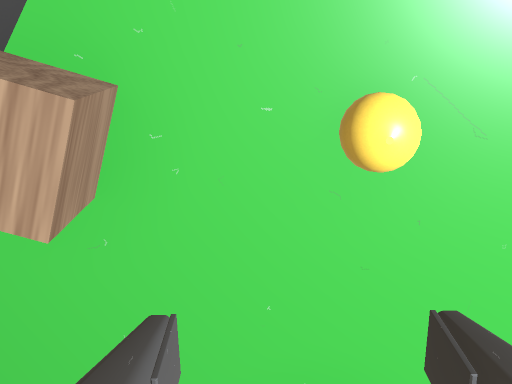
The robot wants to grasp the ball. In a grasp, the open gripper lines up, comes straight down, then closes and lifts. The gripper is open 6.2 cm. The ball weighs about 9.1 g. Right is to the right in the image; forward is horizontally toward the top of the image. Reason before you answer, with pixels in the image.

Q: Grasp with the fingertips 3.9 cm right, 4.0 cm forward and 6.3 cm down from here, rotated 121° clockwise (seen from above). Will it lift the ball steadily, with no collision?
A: Open fingertips: [351, 209] and [455, 57]
Their height above the table: 3.5 cm
Way in: clear.
Between the pads: nothing. They close 0.5 cm short of it.
Answer: No
